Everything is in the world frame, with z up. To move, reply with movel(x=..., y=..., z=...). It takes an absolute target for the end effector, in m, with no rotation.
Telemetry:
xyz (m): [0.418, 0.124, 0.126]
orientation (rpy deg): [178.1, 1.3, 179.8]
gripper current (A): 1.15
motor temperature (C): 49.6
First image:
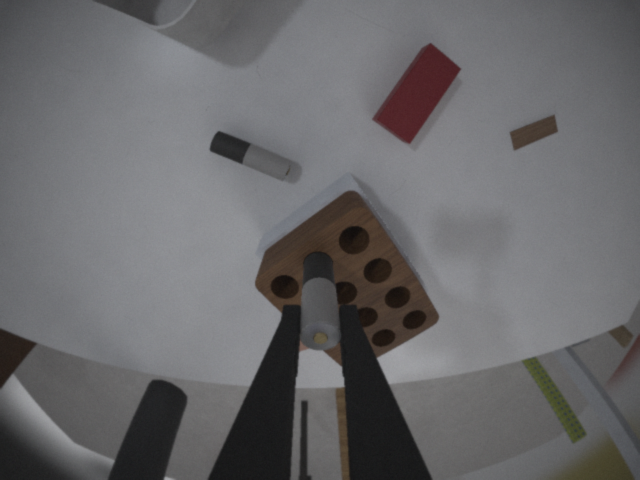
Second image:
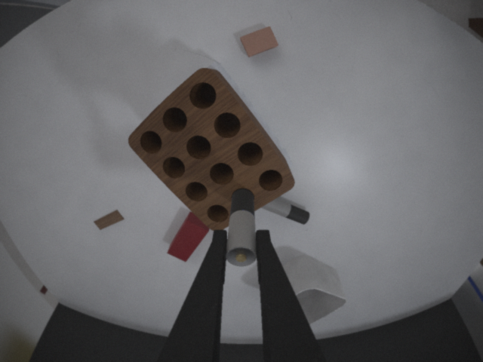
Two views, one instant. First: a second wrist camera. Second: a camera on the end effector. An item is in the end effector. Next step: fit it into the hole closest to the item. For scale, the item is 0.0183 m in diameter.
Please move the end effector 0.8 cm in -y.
movel(x=0.418, y=0.116, z=0.126)
